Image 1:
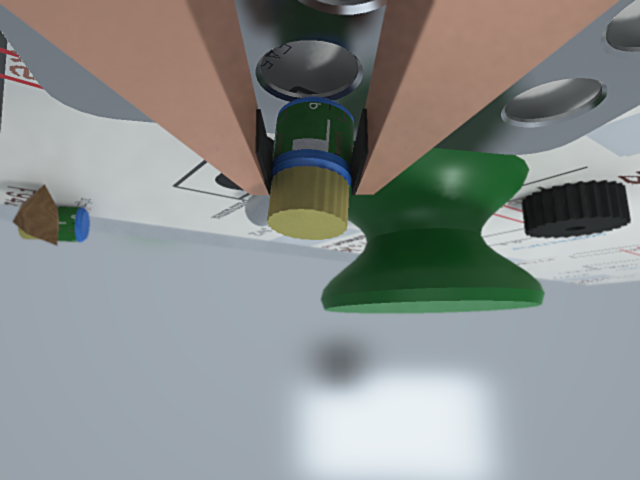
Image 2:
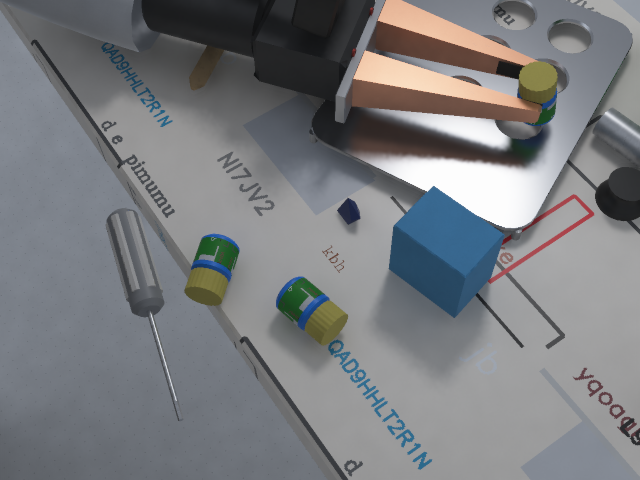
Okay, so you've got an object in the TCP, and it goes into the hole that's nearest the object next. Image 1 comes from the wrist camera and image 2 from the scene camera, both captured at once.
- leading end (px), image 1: [316, 117]
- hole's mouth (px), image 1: [309, 76]
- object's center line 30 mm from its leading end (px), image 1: [308, 210]
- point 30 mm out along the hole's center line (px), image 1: [310, 178]
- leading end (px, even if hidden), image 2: [535, 112]
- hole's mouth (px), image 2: [519, 119]
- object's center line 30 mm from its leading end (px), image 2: [537, 81]
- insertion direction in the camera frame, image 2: [0.01, 0.49, 0.87]
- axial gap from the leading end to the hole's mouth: 8.0 mm
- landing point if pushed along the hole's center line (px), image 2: [533, 120]
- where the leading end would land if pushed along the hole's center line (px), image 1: [315, 92]
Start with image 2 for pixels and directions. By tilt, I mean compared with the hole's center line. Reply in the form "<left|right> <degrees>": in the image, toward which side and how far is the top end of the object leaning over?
left 8
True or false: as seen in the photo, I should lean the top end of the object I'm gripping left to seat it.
False
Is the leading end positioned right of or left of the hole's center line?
right
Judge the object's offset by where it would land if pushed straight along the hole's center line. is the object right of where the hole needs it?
yes
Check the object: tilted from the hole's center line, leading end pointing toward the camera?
no
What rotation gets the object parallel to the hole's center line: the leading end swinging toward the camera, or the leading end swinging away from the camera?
toward
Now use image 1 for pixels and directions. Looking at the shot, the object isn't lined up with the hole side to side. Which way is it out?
Right
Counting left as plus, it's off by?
-1.8 mm
